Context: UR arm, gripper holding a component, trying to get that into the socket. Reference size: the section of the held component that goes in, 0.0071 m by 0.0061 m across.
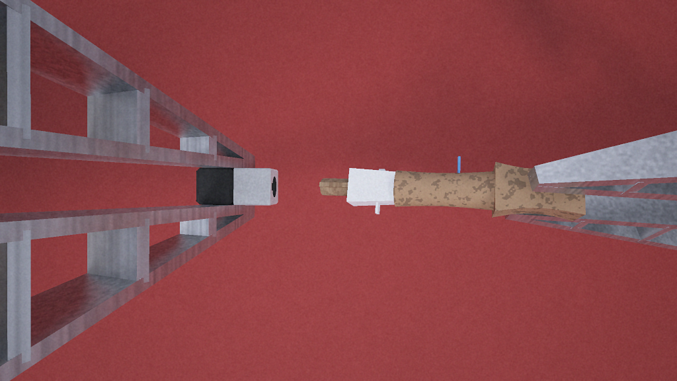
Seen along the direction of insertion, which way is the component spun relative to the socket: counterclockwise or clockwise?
It's spun clockwise.
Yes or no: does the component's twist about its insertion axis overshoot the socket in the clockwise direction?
Yes
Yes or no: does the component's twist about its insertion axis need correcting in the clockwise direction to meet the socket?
No
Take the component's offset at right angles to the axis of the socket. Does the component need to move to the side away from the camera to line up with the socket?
No
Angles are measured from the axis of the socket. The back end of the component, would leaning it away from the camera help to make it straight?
Yes
